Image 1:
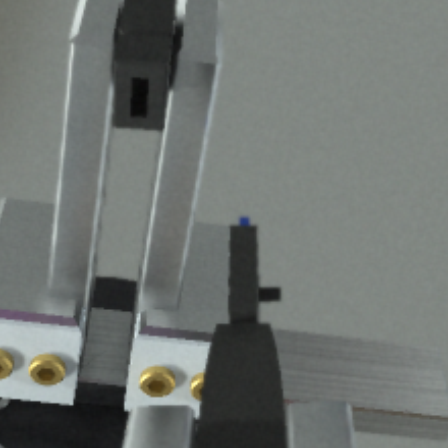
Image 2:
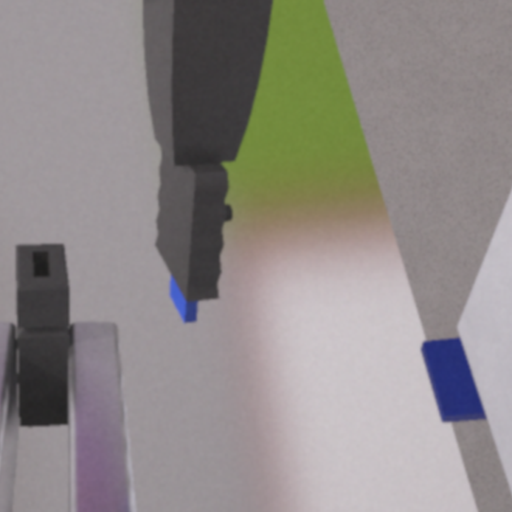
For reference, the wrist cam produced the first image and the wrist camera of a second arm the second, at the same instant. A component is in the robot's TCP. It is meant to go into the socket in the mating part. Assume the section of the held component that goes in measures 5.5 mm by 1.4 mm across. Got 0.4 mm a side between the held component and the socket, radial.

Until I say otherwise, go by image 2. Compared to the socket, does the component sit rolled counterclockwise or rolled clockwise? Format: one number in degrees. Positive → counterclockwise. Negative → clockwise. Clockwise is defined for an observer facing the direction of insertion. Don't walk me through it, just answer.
7

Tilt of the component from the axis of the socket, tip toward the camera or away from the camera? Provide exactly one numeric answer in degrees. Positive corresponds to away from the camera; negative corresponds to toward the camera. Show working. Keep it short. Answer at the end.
If it were straight, the component would be seen about 55° from end-on
It's seen about 55° from end-on
Its tail end leans 55 - 55 = 0°
Answer: 0

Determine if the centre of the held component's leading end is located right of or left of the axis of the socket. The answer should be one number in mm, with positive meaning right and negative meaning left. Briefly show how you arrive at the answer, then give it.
Tip at [182, 308], socket at [41, 263]
Gap along the axis ≈ 4.6 mm
Pushed straight in, it lands at [180, 342]
Its miss has a component of 140.4 px right
Scale that way ≈ 8.13 px/mm
Offset = 140.4 / 8.13 = 17.3 mm
Answer: 17.3

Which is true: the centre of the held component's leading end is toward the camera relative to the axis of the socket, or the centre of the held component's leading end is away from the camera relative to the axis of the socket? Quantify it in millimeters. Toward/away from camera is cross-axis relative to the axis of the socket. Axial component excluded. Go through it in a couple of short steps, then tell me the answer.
Image 2: tip at [182, 308], socket at [41, 263]
Image 1: tip at [245, 230], socket at [139, 97]
Let g be the gap along the axis, d the offset away from image 2's camera, and s the offset to the right in image 2
s ≈ 17.3 mm
In image 2 it looks -5.2 mm out along the axis: 0.85 g + 0.53 d - 0.05 s = -5.2
In image 1 it looks 15.9 mm out along the axis: 0.6 g - 0.8 d + 0.04 s = 15.9
Solving: g = 4.6 mm, d = -15.6 mm
Answer: toward, 15.6 mm
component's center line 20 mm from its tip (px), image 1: [244, 344]
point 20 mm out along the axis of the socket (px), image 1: [125, 202]
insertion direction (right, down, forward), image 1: [-0.01, -0.62, 0.79]
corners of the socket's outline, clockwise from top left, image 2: [32, 251], [48, 251], [50, 276], [33, 277]
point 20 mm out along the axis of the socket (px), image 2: [40, 124]
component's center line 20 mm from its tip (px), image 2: [193, 146]
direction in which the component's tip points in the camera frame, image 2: [-0.01, 0.92, 0.40]
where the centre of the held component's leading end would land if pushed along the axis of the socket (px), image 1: [245, 208]
